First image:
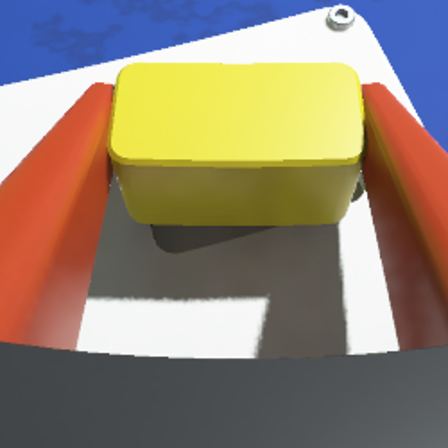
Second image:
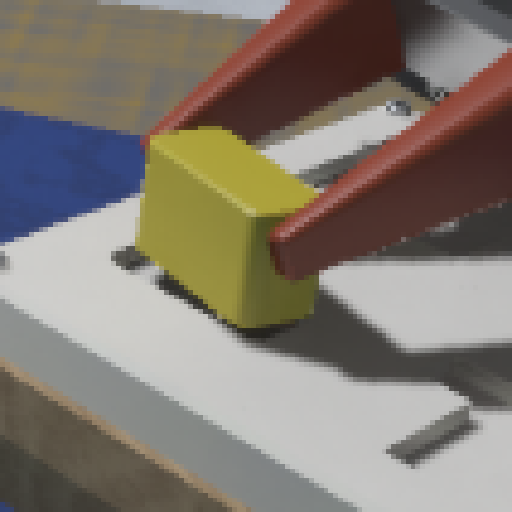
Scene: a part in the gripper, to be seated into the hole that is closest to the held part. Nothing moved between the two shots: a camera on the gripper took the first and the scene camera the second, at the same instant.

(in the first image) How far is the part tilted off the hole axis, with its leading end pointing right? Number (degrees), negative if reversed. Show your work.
Leading end at (237, 180)
20 mm back along its center line: (237, 121)
If it were straight, that would be at (231, 122)
The difference has a component of 6.0 px right
At about 6.65 px/mm, that's 6.0 / 6.65 = 0.9 mm
Its back end leans asin(0.9 / 20) = 3° that way, so its leading end points left
Answer: -3
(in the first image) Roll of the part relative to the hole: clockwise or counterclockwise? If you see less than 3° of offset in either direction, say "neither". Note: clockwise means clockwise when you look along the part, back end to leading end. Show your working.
Across its leading end, its midline runs from (134, 178) to (340, 178)
Matched to the hole, that would run from (136, 203) to (334, 153)
So it's rolled about 16° clockwise
Answer: Clockwise
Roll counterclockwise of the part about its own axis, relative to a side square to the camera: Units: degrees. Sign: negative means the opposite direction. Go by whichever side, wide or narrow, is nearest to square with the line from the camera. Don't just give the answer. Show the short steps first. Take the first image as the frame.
Across its leading end, its midline runs from (134, 178) to (340, 178)
Square to the camera, that would run from (134, 178) to (340, 178)
So it's rolled about 0°
Answer: 0
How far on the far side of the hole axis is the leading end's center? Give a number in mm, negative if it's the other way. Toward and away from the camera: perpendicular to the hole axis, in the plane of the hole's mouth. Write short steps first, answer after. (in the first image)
The first image: leading end at (237, 180), hole at (251, 182)
The second image: leading end at (221, 280), hole at (210, 285)
Let g be the gap along the axis, d the offset away from the first image's camera, and s the offset to the right in the first image
s ≈ -2.5 mm
In the first image it looks 0.5 mm out along the axis: 0.43 g + 0.9 d + 0.02 s = 0.5
In the second image it looks 1.3 mm out along the axis: 0.89 g - 0.32 d + 0.33 s = 1.3
Solving: g = 2.2 mm, d = -0.5 mm
Answer: -0.5
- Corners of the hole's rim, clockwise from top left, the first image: (135, 164), (333, 110), (372, 195), (158, 258)
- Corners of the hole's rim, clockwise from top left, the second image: (101, 256), (165, 231), (320, 314), (258, 343)
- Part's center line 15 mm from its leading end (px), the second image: (232, 208)
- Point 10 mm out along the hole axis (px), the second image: (219, 238)
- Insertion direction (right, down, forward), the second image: [-0.16, 0.93, 0.33]
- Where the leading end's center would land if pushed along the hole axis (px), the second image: (219, 291)
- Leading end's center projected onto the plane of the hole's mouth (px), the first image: (238, 185)
